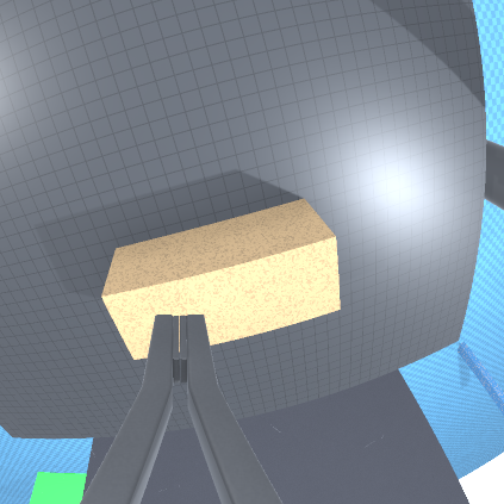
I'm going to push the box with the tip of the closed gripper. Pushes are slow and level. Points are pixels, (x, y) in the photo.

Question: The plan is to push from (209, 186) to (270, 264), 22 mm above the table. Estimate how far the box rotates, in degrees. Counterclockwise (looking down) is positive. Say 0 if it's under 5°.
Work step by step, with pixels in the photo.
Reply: In the photo, it goes mostly down.
The center of mass is at (223, 280). Projected to the push's height, it's at (221, 271).
The push's line passes right of the center of mass.
Pushing down, right of the center of mass, turns it clockwise.
Answer: -29
